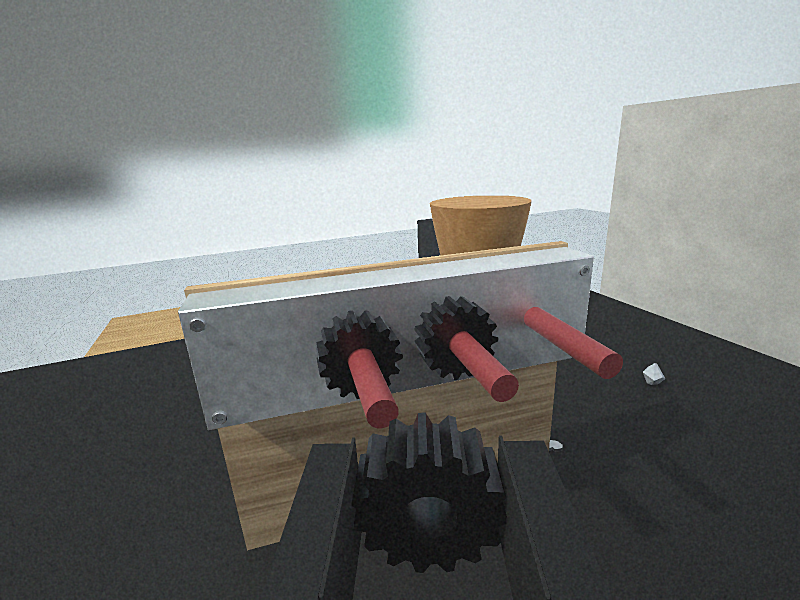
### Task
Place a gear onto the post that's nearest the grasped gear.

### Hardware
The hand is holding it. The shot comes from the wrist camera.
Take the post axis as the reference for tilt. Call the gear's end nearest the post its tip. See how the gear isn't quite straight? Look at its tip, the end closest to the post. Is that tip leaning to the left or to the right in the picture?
Right

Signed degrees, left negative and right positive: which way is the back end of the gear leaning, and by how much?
-17.0°

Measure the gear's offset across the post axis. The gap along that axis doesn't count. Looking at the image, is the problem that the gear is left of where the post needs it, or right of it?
It's right of it.

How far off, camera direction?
2.5 mm too close to the camera.
